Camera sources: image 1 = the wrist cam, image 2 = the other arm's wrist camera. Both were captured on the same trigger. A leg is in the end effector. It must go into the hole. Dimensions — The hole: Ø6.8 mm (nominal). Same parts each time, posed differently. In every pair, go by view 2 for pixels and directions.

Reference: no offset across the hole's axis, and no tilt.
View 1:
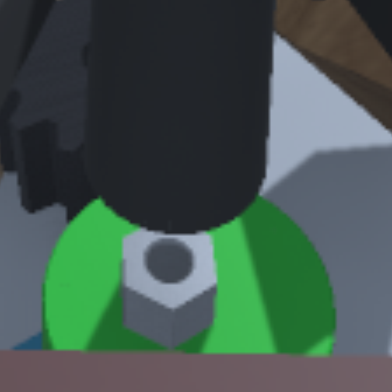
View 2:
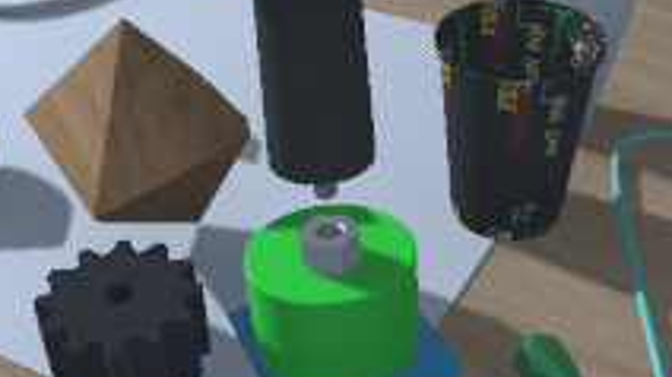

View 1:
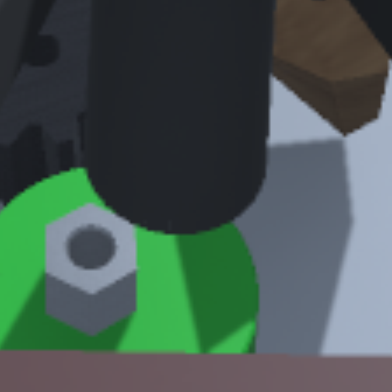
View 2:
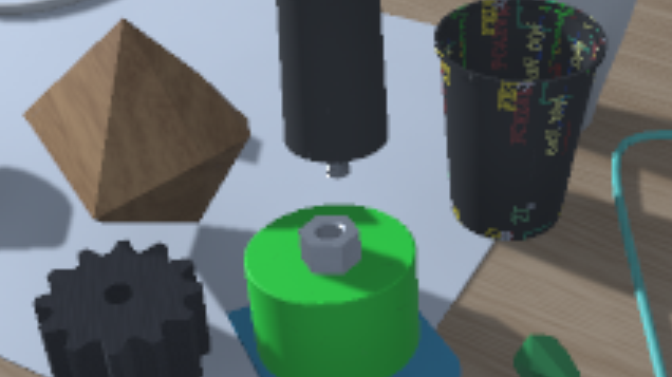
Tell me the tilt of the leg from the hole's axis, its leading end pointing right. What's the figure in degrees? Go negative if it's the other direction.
-1
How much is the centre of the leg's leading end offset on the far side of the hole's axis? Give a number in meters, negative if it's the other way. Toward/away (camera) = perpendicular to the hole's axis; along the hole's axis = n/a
+0.0113
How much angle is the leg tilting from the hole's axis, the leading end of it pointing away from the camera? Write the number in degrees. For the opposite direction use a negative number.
0
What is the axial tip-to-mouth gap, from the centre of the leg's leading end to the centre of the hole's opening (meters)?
0.0097 m

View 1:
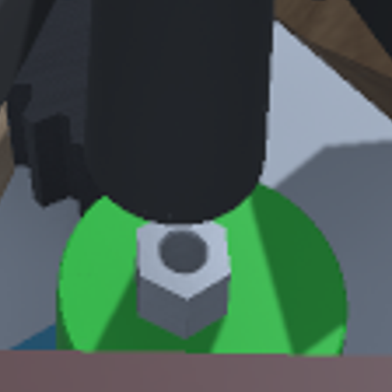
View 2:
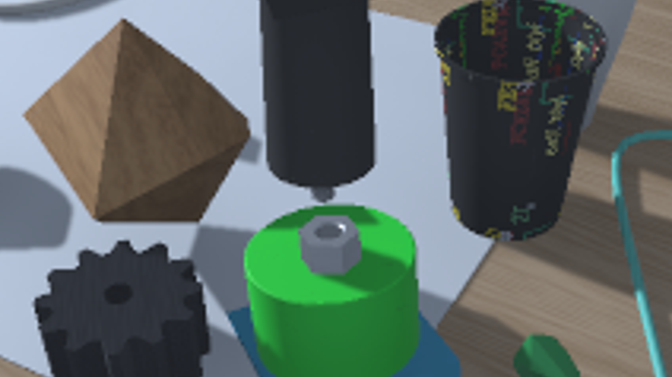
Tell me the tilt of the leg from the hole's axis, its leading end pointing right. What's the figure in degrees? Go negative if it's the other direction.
-2
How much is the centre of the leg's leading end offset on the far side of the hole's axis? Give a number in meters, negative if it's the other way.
-0.0021
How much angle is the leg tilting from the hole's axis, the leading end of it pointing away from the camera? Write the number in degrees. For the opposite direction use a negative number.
+1
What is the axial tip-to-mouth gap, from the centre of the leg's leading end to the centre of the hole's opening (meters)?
0.0117 m

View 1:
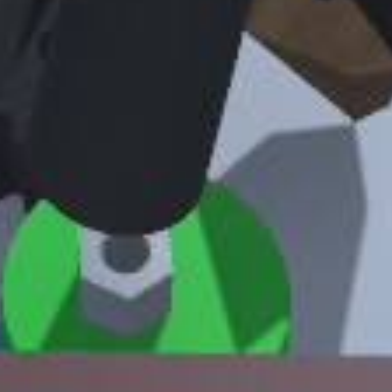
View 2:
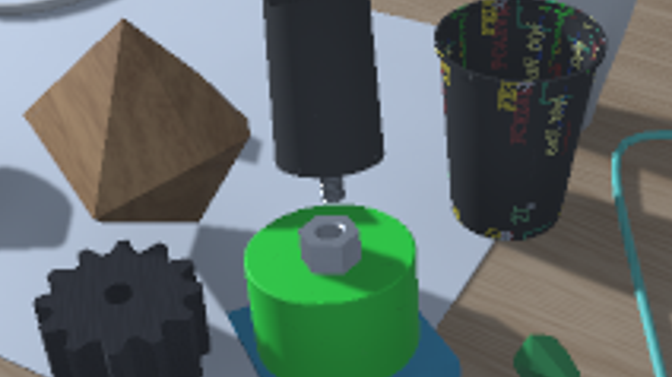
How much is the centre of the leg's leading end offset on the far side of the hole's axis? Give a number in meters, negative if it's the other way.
-0.0043
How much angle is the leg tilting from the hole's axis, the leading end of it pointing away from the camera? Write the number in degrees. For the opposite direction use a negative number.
-10
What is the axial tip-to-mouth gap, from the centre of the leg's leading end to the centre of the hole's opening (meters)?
0.0122 m
